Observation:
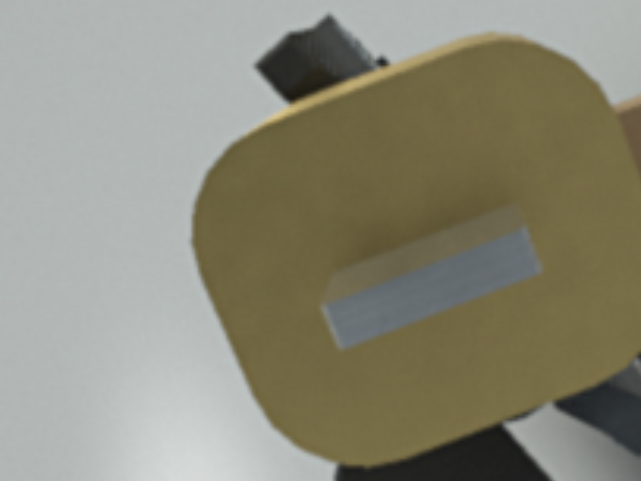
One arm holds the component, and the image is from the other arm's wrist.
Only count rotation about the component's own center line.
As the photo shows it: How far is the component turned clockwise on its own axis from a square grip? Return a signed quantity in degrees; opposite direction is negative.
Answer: 21

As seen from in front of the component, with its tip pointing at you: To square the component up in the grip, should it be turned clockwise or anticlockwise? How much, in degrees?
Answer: anticlockwise, 21°

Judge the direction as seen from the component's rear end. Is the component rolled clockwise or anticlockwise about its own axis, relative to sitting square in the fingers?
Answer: anticlockwise

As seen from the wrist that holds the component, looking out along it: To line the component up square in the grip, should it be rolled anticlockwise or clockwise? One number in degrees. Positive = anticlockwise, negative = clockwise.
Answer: -21
